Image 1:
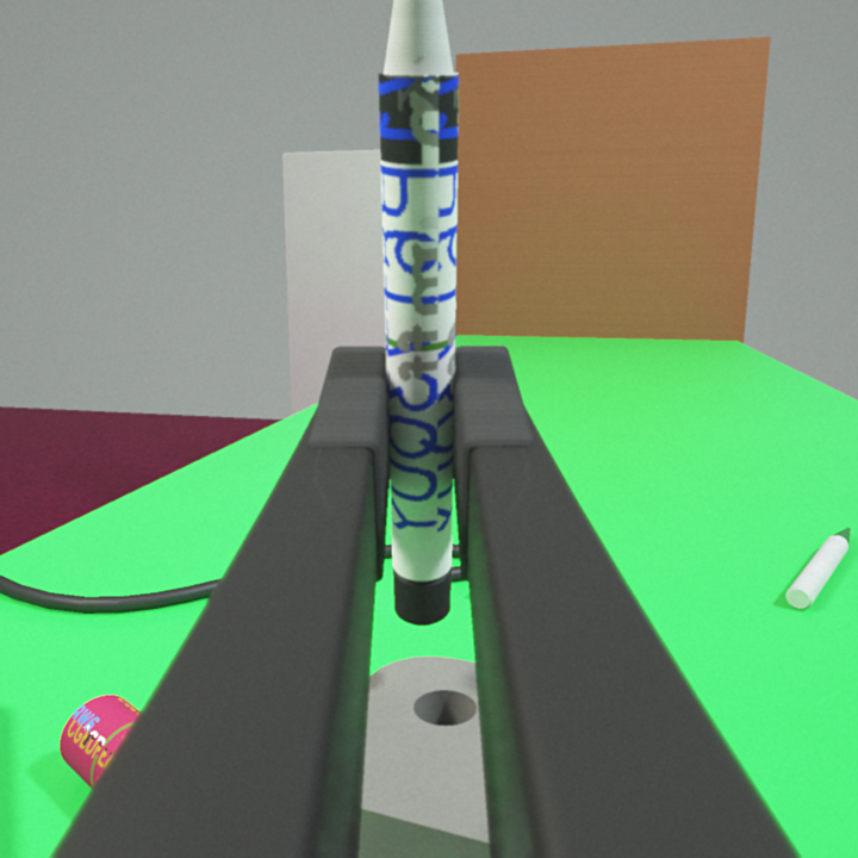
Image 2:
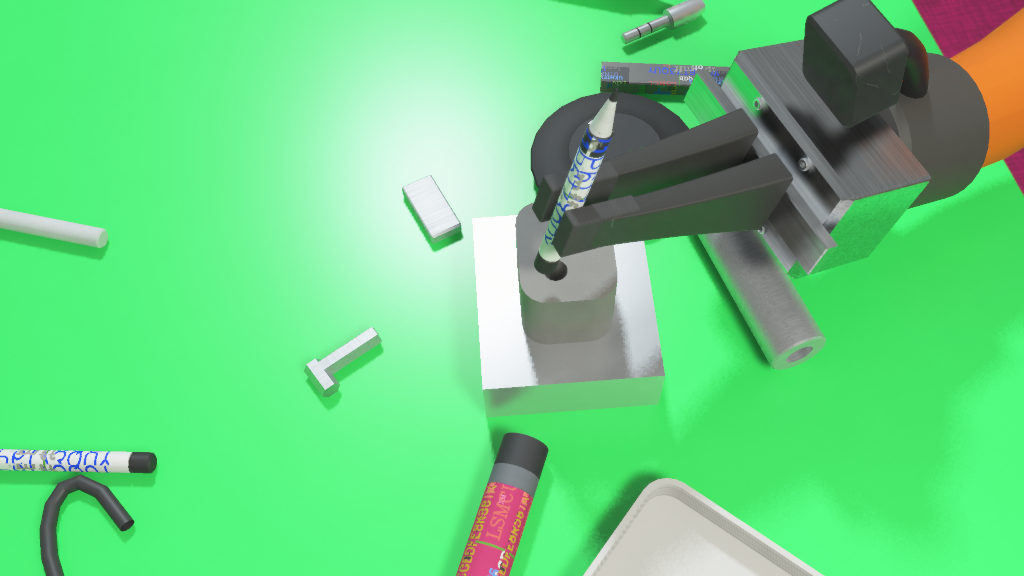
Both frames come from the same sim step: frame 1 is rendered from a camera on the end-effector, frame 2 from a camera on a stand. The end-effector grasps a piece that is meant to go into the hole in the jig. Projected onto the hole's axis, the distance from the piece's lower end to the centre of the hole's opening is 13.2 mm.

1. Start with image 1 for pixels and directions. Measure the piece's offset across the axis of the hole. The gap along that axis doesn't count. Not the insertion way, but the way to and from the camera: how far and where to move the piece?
7 mm closer to the camera
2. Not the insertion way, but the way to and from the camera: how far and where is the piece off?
7 mm too far from the camera
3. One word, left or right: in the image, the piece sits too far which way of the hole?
left
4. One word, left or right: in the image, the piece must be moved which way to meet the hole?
right
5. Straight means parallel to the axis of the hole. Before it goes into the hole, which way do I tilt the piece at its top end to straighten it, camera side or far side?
Far side
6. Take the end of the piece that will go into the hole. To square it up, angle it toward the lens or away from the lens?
Toward the lens
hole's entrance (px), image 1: (445, 707)
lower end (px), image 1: (422, 610)
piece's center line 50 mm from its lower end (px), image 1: (420, 319)
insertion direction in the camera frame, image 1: [0.00, 0.98, 0.21]
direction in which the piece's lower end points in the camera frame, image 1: [0.00, 0.89, 0.46]
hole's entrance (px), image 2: (555, 270)
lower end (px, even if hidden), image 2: (544, 267)
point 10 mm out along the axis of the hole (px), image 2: (555, 257)
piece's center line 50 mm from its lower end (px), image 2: (577, 186)
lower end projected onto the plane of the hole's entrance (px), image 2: (544, 283)
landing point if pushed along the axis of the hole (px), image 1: (422, 684)
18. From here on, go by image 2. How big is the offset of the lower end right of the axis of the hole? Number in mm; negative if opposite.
-5
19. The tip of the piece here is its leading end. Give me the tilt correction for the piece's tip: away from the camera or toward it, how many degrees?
Away from the camera, 7°
